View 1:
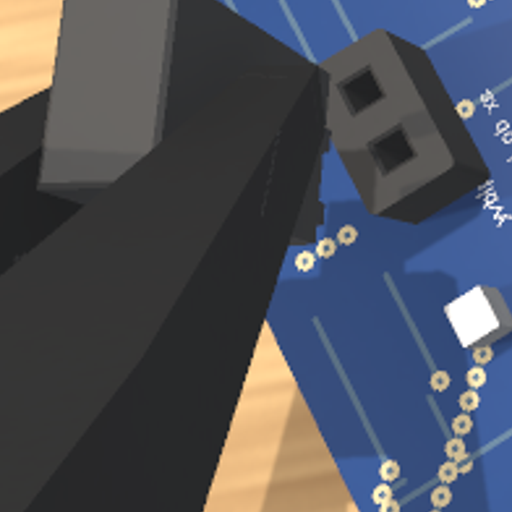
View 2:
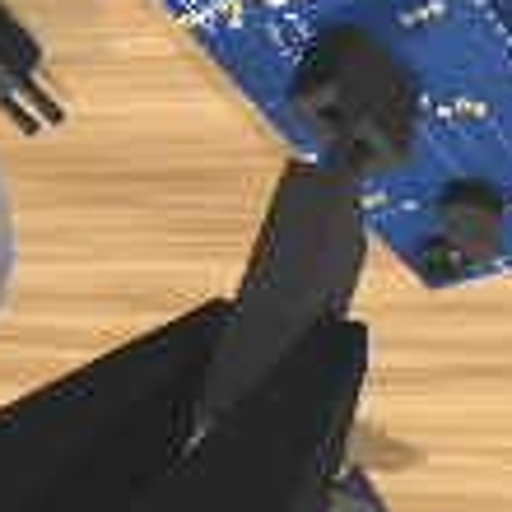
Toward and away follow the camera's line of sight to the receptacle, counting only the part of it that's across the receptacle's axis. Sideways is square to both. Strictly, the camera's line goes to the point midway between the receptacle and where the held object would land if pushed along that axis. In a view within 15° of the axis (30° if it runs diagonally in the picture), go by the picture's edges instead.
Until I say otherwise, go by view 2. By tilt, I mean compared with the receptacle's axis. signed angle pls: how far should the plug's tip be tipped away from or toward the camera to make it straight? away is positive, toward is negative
+4°
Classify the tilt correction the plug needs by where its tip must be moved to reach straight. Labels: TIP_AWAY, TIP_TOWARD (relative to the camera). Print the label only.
TIP_AWAY
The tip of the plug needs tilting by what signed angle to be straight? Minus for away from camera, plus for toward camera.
-4°
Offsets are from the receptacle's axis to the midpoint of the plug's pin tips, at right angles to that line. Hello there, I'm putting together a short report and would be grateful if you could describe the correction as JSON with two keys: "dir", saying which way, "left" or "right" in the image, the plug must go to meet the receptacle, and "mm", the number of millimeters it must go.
{"dir": "left", "mm": 1}
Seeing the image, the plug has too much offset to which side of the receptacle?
The right
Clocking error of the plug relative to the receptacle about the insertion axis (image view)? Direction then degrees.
CW 30 deg
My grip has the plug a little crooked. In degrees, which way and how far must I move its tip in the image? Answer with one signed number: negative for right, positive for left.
3°
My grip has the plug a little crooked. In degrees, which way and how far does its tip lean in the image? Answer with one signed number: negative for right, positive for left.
-3°
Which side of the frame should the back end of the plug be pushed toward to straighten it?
Right
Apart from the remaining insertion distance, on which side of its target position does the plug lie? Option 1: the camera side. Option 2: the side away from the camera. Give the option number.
1
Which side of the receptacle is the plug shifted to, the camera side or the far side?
The camera side, 5 mm.
